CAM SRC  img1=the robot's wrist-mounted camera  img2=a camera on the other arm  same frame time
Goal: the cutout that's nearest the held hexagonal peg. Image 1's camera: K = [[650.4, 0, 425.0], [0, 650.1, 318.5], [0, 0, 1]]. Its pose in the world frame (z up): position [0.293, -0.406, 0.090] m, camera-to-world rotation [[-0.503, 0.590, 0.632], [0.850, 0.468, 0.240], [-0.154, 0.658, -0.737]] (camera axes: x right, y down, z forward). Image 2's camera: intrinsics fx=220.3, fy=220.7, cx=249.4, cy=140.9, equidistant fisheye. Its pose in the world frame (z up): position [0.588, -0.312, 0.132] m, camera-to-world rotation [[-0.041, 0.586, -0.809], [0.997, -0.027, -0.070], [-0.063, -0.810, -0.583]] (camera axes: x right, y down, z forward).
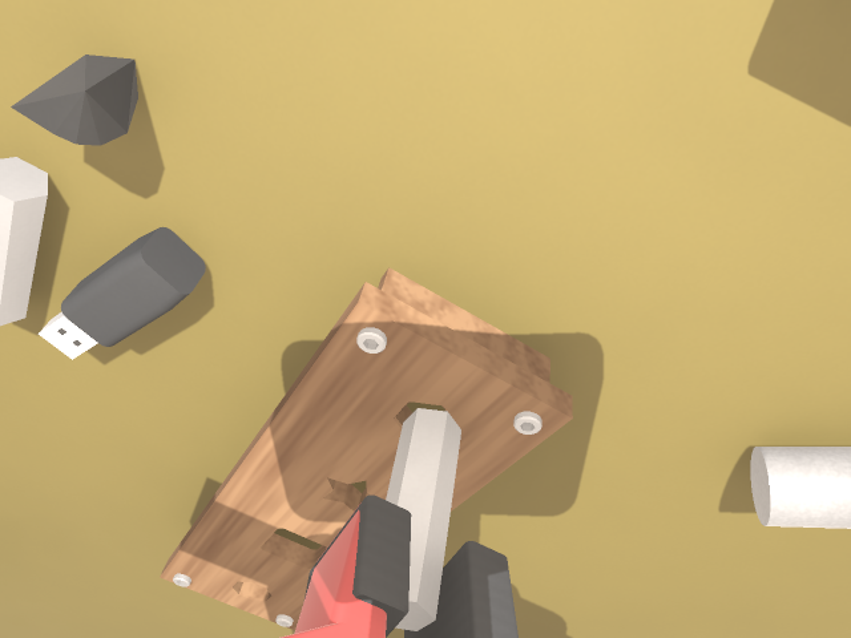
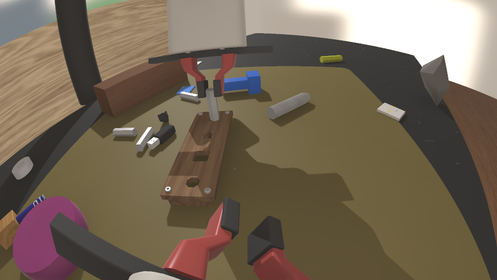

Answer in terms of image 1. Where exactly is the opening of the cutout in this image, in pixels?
(425, 422)

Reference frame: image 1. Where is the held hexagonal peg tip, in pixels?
(432, 426)

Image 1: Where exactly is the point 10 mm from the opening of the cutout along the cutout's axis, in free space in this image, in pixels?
(416, 467)

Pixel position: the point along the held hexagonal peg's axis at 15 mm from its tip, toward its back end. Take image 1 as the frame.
(419, 496)

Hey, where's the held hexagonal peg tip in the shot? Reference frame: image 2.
(215, 118)

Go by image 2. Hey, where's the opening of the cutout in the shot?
(213, 119)

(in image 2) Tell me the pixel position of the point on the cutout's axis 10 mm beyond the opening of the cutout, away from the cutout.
(212, 111)

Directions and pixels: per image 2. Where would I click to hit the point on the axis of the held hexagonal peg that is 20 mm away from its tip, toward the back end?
(212, 102)

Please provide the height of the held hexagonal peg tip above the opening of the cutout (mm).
0.2

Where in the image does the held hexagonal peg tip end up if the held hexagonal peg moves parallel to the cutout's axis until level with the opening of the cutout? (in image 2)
(215, 118)

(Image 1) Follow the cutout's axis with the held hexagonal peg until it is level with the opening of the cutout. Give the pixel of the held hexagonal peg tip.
(432, 425)

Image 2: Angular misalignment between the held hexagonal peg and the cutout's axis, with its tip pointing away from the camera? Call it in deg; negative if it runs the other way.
0

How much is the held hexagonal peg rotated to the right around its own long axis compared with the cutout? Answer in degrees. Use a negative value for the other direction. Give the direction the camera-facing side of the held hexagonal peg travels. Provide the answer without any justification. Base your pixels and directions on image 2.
0

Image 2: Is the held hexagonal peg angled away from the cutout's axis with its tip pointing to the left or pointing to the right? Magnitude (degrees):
0°
